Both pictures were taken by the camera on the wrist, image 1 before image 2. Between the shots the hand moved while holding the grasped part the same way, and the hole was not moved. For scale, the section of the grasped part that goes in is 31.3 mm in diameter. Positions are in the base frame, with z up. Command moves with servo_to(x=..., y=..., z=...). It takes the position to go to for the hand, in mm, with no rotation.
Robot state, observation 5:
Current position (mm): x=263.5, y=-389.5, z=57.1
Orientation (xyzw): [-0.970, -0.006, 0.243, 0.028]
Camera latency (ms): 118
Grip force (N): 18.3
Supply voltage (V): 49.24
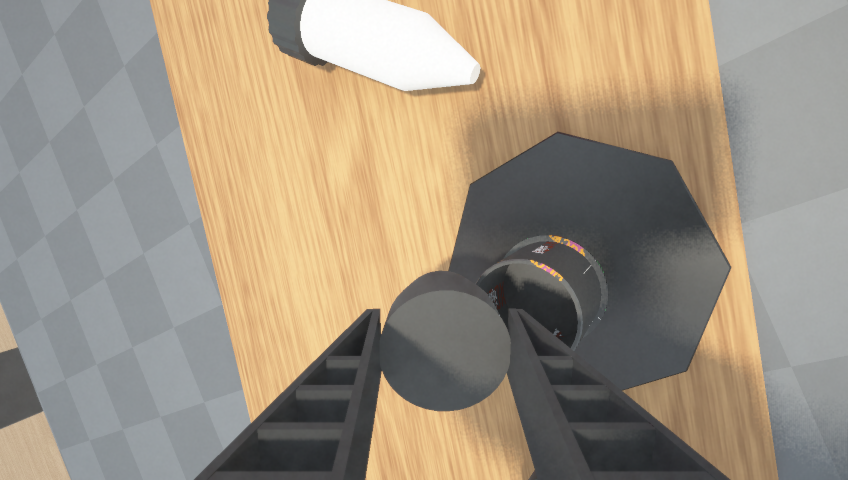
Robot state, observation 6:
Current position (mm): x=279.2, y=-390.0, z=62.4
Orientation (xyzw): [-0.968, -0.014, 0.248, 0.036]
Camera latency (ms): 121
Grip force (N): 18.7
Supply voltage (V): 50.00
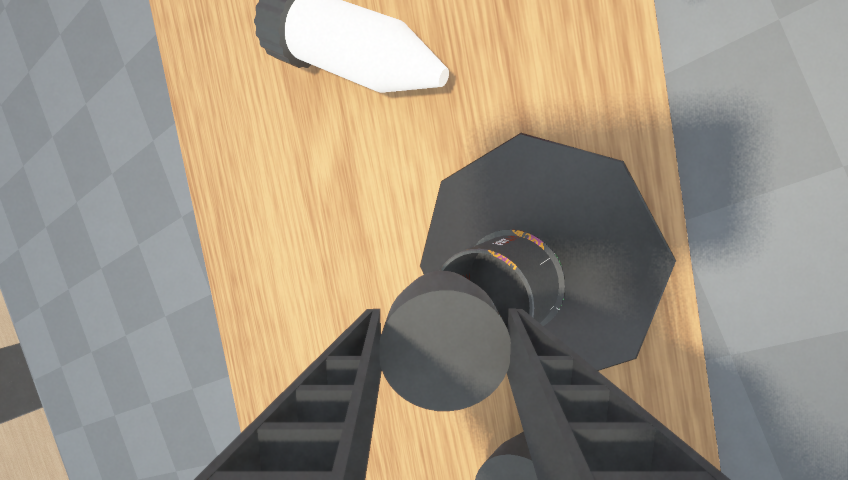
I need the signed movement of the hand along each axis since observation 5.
x=15.7, y=-0.5, z=5.3
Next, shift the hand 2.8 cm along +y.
servo_to(x=279.2, y=-362.0, z=62.4)
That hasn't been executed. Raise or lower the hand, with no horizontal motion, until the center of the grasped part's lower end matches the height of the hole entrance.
servo_to(x=279.2, y=-390.0, z=50.0)
